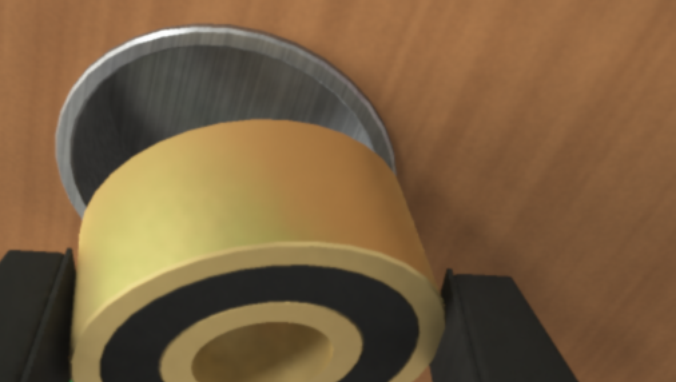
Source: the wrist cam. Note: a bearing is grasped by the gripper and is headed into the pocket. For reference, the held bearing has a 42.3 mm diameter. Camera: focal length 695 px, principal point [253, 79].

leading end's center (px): [245, 238]
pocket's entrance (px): [221, 180]
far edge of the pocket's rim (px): [201, 282]
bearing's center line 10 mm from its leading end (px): [254, 305]
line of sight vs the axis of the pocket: 42°
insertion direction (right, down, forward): [0.12, -0.53, 0.84]
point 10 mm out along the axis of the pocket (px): [208, 232]
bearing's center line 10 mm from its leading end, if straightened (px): [234, 298]
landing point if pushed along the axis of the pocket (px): [253, 197]
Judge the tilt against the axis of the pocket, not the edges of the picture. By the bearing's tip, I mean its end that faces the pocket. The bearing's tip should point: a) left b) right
b
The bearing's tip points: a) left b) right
a
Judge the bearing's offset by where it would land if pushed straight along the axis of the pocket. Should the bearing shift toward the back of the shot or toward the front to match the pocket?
Toward the front
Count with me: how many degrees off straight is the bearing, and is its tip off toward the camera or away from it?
5 degrees, toward the camera.
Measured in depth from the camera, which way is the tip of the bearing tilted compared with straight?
Toward the camera
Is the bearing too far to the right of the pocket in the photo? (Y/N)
Y
